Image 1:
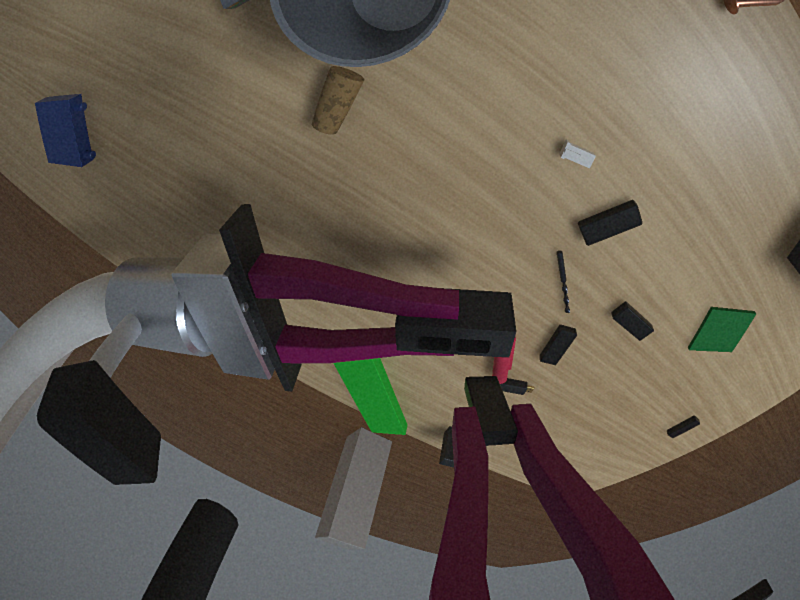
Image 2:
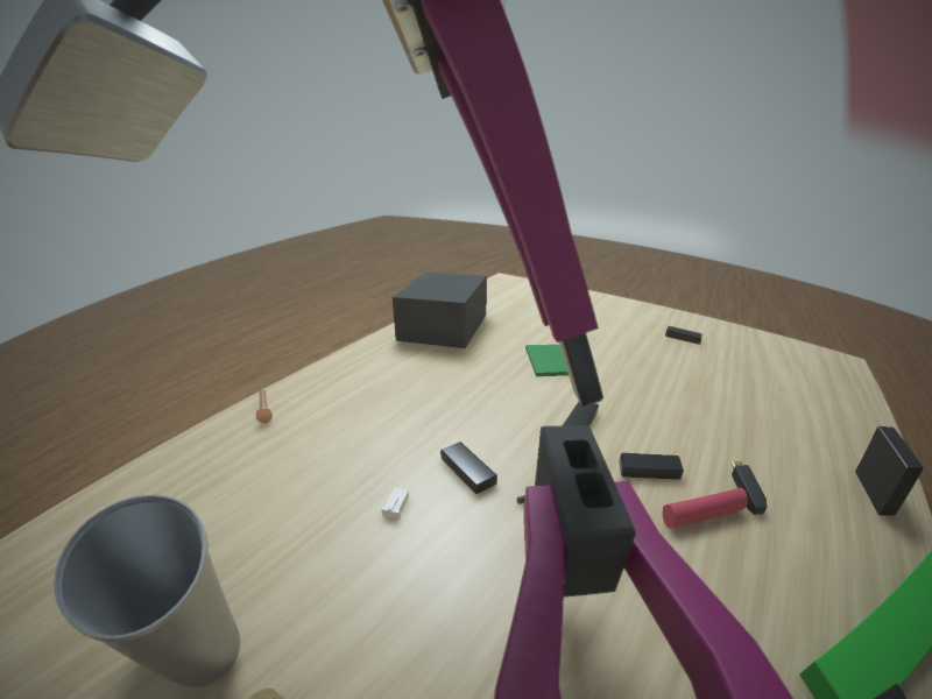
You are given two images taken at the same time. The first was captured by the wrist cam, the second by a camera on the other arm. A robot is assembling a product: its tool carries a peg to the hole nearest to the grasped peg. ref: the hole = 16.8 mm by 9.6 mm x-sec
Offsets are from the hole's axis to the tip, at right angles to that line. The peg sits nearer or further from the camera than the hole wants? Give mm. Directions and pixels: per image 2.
Further, 3.5 mm.
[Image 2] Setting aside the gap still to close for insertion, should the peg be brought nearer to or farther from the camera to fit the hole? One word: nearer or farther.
nearer
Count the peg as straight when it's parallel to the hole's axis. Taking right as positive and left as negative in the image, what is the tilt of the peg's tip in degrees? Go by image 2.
21°
